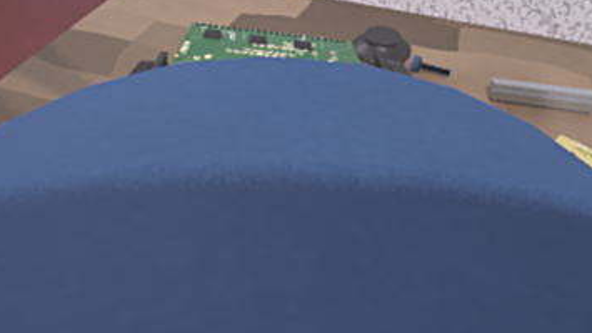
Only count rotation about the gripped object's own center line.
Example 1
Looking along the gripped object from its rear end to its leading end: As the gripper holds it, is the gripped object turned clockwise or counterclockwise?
Clockwise
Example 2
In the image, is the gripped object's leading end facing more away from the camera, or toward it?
Away
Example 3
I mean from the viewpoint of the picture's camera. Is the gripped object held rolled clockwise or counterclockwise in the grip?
Clockwise
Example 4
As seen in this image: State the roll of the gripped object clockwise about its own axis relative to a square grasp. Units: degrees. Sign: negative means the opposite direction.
6.8
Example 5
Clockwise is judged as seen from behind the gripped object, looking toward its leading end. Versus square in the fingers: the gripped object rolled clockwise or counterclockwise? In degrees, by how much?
Clockwise, 6.8°
